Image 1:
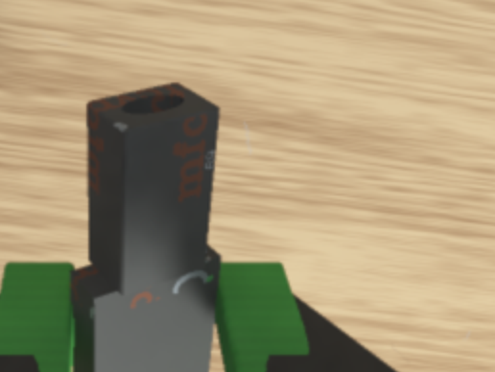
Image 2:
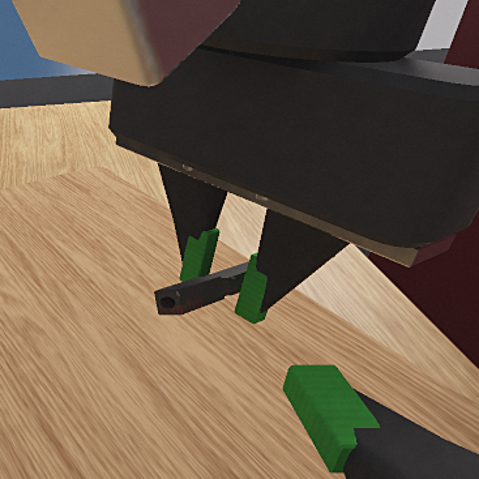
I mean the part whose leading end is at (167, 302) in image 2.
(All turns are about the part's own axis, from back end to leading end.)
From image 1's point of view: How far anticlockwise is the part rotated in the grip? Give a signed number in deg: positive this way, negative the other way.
29
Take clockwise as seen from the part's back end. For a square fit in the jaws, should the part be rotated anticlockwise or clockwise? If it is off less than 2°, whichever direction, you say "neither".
anticlockwise
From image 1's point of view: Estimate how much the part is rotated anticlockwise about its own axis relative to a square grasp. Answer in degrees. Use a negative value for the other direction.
29
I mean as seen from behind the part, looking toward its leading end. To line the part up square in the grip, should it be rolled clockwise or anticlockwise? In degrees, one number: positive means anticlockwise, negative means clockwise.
29
